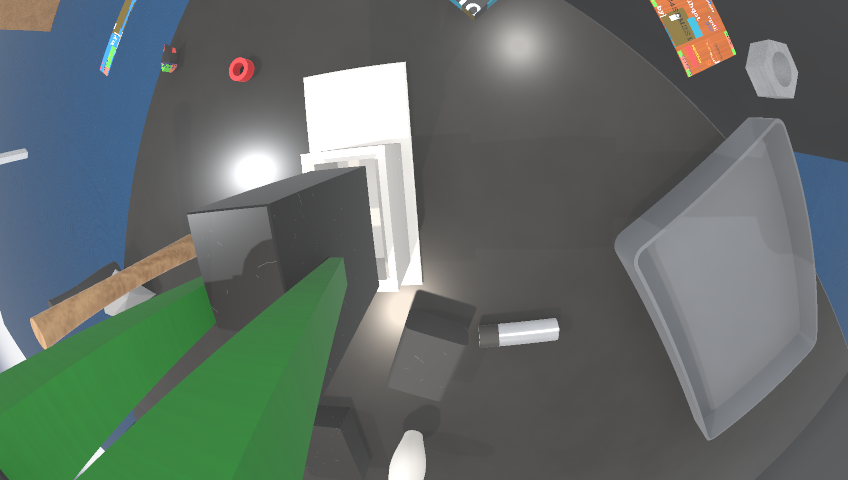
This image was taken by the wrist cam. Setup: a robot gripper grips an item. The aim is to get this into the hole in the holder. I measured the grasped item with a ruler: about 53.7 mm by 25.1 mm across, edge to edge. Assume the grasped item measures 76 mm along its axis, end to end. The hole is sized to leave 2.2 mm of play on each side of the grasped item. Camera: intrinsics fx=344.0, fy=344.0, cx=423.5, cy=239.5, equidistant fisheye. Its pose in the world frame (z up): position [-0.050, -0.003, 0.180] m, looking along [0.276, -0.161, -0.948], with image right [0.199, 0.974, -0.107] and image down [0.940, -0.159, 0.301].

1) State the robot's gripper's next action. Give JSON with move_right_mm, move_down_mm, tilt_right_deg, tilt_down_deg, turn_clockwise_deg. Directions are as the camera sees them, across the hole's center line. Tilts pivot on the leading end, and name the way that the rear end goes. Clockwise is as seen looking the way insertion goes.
{"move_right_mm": -1.4, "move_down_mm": 0.2, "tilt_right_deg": 0, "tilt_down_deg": 0, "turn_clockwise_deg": 0}
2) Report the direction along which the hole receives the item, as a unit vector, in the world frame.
[0.00, 0.00, -1.00]
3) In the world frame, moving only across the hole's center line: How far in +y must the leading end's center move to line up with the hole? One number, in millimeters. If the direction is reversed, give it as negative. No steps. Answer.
-1
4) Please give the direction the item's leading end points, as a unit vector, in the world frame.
[0.00, 0.00, -1.00]
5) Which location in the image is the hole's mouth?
[349, 224]
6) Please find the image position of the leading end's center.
[345, 229]
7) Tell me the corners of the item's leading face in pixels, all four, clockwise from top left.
[311, 172], [364, 166], [378, 284], [329, 285]
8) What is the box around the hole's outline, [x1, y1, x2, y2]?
[312, 158, 386, 281]
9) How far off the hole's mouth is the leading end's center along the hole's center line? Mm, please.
10 mm
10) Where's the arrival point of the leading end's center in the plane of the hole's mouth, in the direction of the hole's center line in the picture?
[351, 223]
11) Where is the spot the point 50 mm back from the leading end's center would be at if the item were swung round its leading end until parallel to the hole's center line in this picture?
[293, 274]
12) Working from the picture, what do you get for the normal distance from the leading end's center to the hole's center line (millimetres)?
1 mm
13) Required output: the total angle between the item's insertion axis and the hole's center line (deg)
0.2°
